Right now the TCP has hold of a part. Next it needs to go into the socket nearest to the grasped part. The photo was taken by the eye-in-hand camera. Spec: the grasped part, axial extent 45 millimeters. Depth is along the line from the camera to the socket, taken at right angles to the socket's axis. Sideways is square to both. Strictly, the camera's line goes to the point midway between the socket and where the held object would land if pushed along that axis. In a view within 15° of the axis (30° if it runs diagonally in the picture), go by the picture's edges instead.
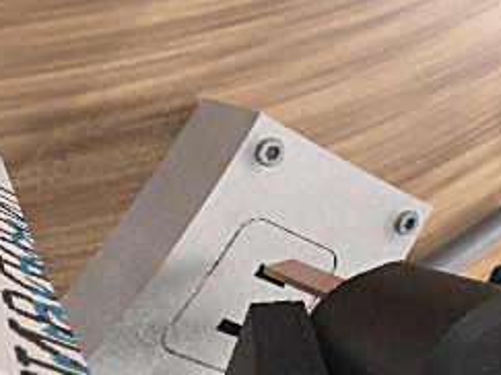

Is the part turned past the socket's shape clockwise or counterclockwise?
counterclockwise
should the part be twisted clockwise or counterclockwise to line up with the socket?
clockwise
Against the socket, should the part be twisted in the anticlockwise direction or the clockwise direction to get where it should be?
clockwise
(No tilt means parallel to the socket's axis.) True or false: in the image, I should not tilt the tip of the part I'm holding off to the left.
True
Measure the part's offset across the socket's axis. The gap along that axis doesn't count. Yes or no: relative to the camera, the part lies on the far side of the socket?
No
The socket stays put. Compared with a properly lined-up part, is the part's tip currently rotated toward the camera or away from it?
The tip is rotated 9.9° toward the camera.
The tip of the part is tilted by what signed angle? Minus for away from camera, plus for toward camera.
+9.9°
